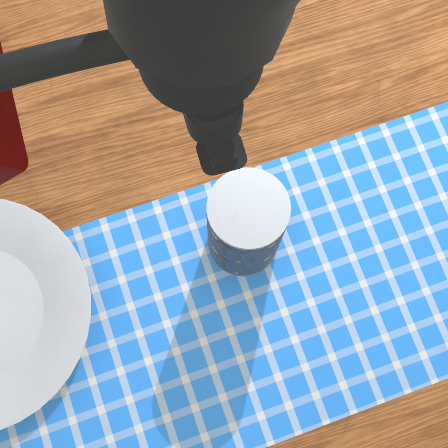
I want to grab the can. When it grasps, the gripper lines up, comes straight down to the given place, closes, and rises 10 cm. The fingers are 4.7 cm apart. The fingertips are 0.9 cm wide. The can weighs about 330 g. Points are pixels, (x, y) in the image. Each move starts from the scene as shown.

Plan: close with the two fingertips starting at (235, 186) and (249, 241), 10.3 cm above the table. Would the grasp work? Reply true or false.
false

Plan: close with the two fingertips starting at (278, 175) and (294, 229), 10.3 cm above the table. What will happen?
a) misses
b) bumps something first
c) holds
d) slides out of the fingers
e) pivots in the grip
d
